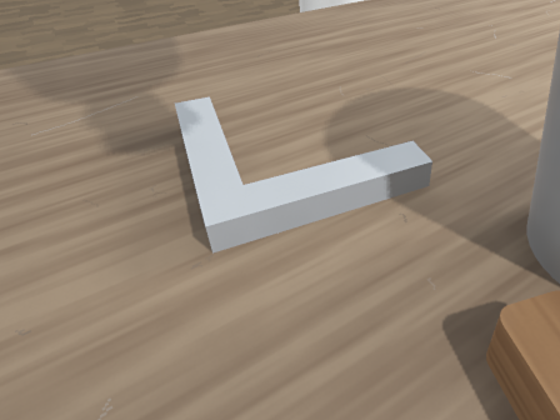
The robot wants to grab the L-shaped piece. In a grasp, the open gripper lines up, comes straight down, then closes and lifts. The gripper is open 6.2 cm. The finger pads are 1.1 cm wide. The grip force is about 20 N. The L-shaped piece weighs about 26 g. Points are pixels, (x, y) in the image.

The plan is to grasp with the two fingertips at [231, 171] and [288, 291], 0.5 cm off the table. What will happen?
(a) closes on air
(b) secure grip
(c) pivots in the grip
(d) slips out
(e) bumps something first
e
